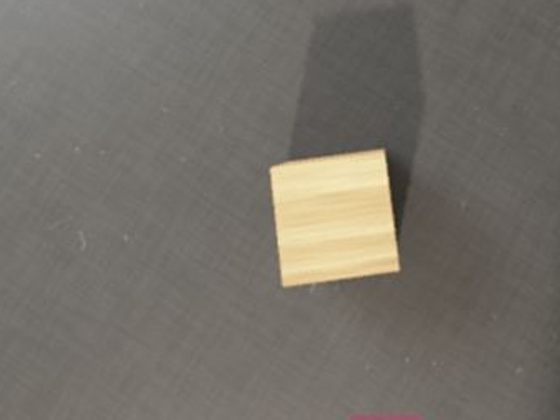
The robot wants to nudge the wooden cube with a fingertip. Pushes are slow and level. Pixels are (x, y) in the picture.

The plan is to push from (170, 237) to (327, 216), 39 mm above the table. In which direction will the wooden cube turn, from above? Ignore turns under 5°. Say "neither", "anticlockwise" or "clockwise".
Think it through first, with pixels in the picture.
In the picture, it goes mostly right.
The center of mass is at (338, 211). Projected to the push's height, it's at (335, 215).
The push's line passes through the center of mass.
Pushing right, through the center of mass, slides it with almost no turn.
Answer: neither
